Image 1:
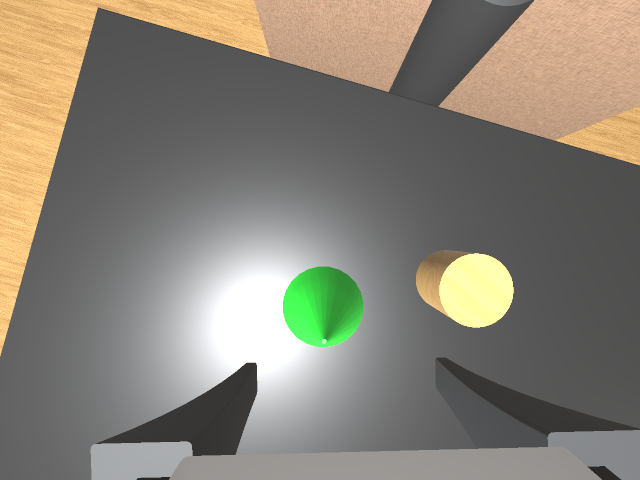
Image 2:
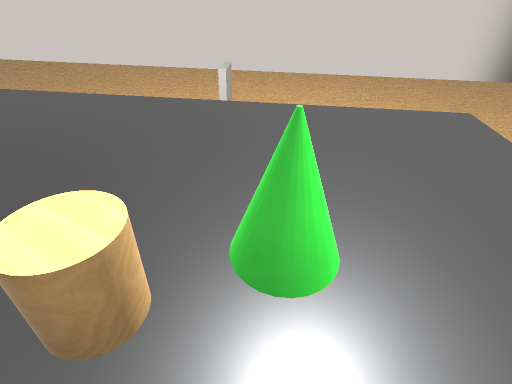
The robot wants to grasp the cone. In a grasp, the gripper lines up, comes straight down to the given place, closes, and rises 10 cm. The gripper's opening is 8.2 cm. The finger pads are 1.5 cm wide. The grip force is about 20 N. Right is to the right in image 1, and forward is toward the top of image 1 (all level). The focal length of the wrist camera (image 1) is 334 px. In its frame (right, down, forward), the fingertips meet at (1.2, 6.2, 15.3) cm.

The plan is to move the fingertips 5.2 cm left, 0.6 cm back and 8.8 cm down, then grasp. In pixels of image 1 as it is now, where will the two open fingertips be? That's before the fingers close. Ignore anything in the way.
(209, 333) and (322, 330)

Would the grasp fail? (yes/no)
yes

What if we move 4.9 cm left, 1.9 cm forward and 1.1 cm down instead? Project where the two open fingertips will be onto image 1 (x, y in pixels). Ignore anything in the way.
(161, 330) and (328, 325)

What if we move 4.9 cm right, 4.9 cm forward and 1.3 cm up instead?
(368, 275) and (564, 269)
